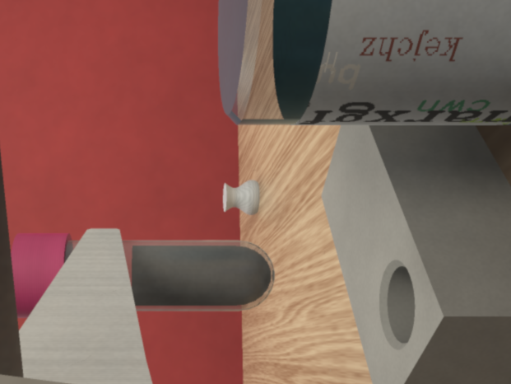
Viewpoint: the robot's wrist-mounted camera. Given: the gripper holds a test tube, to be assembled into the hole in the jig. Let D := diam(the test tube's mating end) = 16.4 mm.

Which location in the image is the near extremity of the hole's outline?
(412, 305)

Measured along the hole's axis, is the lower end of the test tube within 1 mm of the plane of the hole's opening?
No

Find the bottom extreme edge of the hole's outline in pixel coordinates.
(396, 343)

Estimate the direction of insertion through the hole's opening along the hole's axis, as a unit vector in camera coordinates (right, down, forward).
[1.00, 0.00, 0.00]

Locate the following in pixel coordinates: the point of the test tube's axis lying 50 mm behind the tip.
(58, 275)

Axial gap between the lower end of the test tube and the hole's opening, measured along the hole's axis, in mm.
27.2 mm

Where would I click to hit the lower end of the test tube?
(273, 275)

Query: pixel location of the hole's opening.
(395, 304)

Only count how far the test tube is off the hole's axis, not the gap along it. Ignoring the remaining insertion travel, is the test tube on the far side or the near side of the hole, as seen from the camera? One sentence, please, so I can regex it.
It is on the far side.

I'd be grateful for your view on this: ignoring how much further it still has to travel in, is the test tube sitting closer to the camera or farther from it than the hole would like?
farther

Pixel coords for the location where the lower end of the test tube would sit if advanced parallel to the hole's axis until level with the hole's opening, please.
(390, 275)

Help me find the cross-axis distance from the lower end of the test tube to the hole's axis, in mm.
7.2 mm
